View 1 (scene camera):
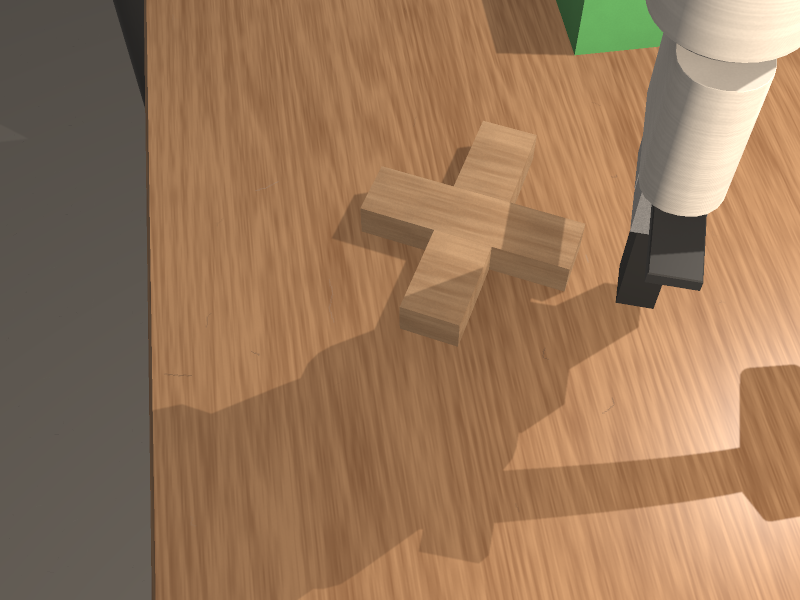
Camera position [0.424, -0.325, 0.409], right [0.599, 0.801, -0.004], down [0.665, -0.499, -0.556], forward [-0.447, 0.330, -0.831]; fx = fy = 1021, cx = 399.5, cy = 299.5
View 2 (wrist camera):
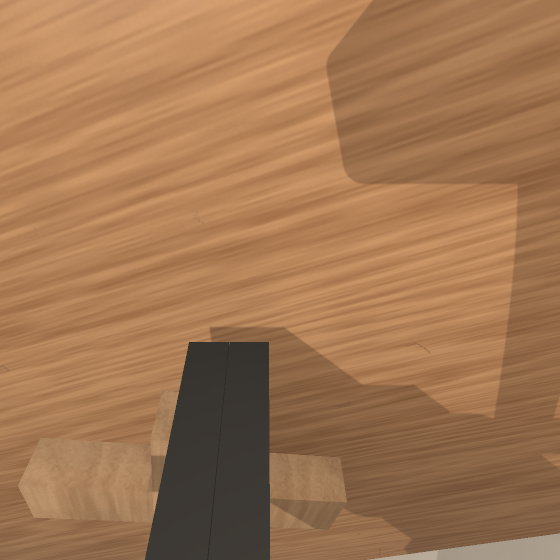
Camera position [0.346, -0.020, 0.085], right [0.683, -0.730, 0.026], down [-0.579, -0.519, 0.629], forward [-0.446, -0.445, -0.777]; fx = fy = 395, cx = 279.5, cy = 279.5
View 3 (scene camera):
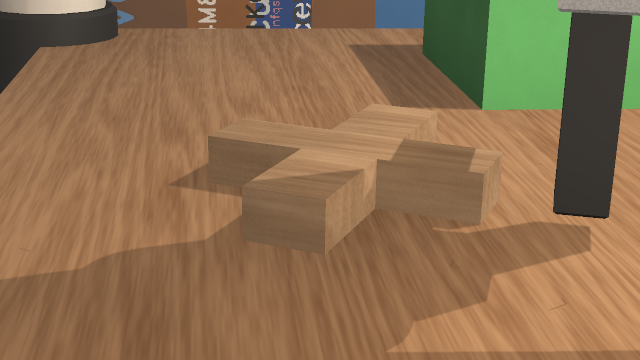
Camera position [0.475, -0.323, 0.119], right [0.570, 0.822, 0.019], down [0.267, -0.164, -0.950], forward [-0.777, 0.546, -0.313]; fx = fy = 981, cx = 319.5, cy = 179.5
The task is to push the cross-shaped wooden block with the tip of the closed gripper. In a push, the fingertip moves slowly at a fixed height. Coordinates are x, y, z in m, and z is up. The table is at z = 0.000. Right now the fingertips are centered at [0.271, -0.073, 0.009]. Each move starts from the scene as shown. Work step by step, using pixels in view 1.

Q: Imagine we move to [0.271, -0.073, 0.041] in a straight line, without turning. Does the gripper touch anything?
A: Path of the gripper's tip: [635, 288] to [649, 247]
Height above the table: 0.009 m to 0.041 m
Nothing is in the way.
Answer: No

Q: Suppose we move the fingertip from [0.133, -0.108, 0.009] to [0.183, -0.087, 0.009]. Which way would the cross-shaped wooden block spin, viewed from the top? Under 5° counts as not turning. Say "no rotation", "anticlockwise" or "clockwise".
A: Center of mass: [471, 227]
Path: [401, 146] to [493, 187]
Looking along the push, its line passes 0.028 m left of the center of mass.
Pushing on the left turns it clockwise.
Answer: clockwise

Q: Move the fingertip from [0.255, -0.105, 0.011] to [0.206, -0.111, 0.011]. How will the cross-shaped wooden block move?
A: Center of mass: [471, 227]
Path: [563, 297] to [486, 237]
The line of the push goes through the center of mass.
The fingertip meets that side 65° from head-on, so it slides along it, and the force ends up right of the center of mass.
That turns it counterclockwise.
Answer: It slides, and turns counterclockwise by about 10° (seen from above).
